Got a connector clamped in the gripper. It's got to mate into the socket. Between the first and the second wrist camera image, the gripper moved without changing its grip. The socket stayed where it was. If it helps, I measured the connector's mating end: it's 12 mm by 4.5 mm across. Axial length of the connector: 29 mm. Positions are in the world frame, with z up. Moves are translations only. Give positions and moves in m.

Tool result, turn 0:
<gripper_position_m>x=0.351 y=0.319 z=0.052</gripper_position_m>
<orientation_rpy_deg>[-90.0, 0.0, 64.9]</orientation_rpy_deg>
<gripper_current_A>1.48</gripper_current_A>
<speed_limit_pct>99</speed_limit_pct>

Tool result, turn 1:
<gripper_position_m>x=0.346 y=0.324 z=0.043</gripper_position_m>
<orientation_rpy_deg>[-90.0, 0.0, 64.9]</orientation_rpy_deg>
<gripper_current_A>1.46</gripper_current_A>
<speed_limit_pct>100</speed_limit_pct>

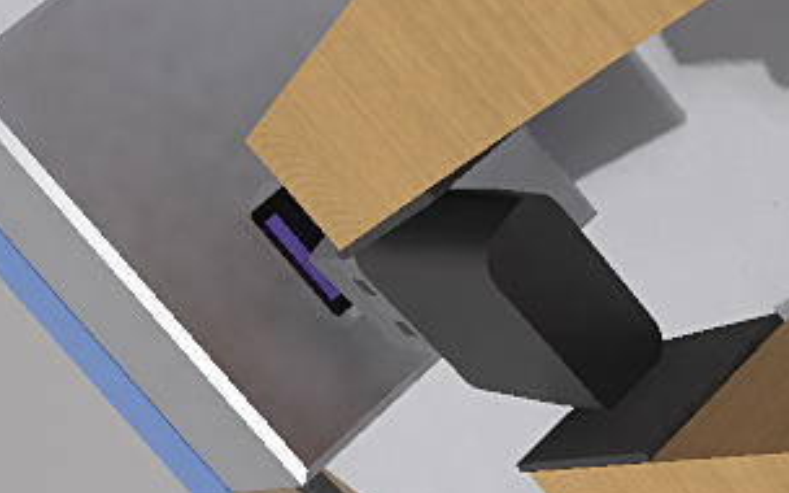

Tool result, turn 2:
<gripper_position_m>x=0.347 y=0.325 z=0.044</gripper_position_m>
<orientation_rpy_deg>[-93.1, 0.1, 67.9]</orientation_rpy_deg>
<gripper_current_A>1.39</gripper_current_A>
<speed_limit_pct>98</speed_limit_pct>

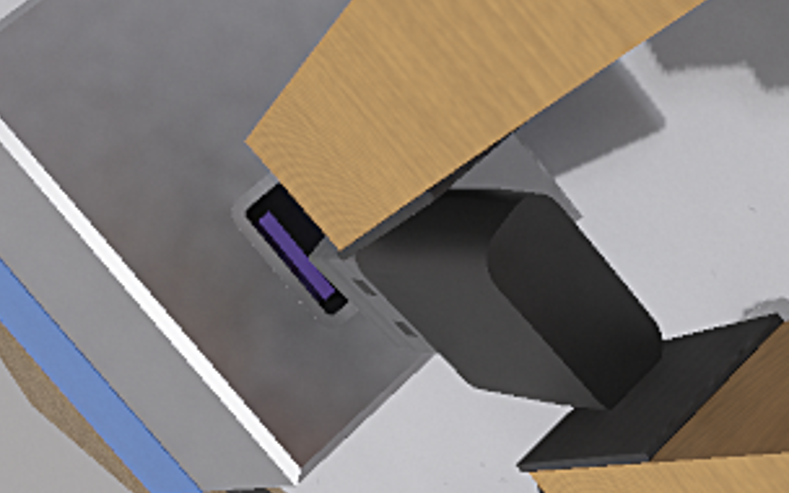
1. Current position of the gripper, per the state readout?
x=0.347 y=0.325 z=0.044
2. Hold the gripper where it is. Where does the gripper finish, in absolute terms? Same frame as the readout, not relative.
x=0.347 y=0.325 z=0.044
